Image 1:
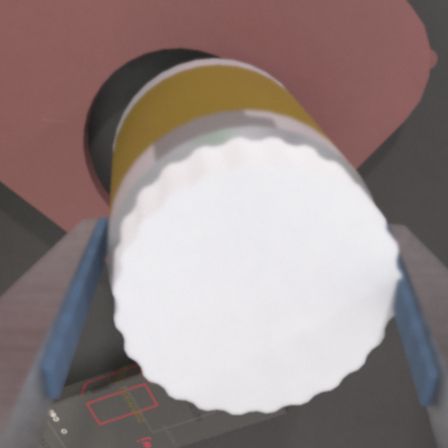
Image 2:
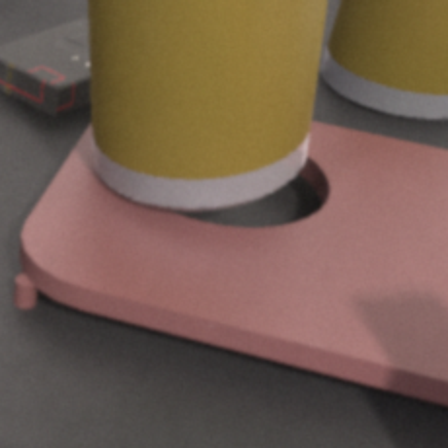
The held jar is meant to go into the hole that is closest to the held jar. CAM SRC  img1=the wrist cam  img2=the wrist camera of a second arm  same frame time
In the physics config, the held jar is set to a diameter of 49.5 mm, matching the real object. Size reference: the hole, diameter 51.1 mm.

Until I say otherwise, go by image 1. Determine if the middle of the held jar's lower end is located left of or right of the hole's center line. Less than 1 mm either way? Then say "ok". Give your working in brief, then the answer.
Leading end at (212, 157), hole at (181, 150)
Gap along the axis ≈ 4.2 mm
Pushed straight in, it lands at (213, 152)
Its miss has a component of 31.0 px right
Scale that way ≈ 3.9 px/mm
Offset = 31.0 / 3.9 = 7.9 mm
=> Right

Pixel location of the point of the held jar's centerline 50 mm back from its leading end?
(241, 244)

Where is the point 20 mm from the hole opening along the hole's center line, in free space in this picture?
(173, 174)

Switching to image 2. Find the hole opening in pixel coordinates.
(224, 171)

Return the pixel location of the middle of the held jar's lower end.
(197, 158)

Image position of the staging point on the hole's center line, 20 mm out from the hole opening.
(245, 89)

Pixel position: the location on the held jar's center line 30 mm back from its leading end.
(204, 29)

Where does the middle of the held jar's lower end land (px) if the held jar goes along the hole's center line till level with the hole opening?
(194, 175)
